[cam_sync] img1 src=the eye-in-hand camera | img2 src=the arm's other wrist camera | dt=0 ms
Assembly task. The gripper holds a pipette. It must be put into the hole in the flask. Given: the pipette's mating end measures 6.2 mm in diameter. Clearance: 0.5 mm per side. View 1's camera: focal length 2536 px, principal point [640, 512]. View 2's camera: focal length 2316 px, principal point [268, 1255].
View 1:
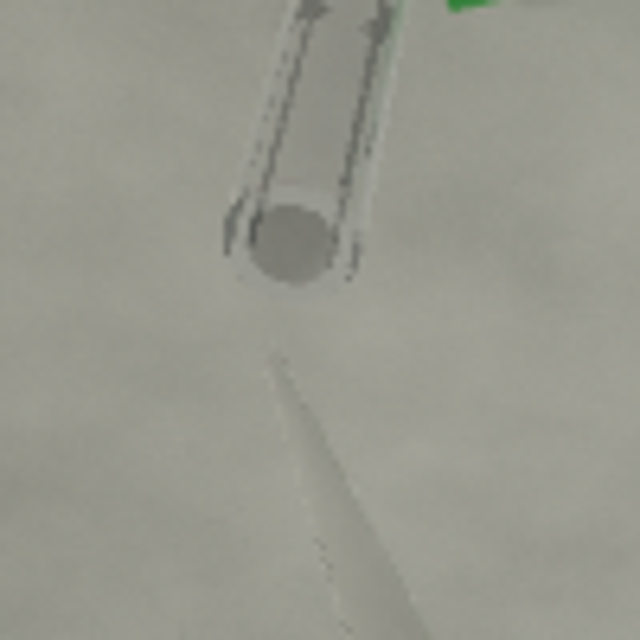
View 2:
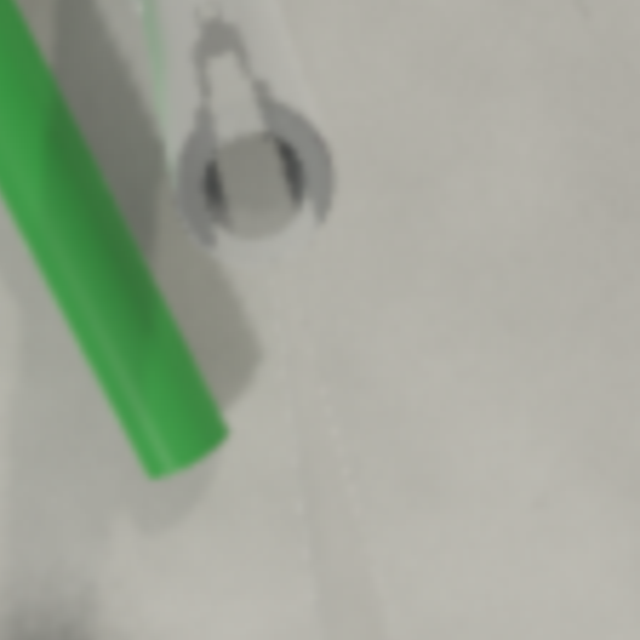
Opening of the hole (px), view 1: [291, 244]
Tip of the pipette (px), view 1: [267, 349]
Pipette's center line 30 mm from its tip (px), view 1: [359, 568]
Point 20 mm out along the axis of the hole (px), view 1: [260, 370]
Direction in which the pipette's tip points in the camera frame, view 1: [-0.31, -0.53, 0.79]
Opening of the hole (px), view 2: [254, 187]
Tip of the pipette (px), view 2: [282, 279]
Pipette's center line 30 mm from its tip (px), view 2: [352, 623]
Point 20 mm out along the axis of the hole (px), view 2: [282, 293]
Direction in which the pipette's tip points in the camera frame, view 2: [-0.13, -0.86, 0.49]
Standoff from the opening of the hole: 17 mm
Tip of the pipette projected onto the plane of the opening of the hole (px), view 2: [258, 189]
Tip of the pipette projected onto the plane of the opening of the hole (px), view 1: [293, 242]
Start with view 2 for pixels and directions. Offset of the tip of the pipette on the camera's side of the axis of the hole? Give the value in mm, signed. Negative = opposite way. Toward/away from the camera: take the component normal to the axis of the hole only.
0
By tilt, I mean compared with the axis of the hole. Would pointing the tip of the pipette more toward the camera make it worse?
Yes
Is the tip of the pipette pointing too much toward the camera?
Yes
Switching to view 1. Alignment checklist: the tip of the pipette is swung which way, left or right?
left
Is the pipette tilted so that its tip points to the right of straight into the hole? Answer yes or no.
no
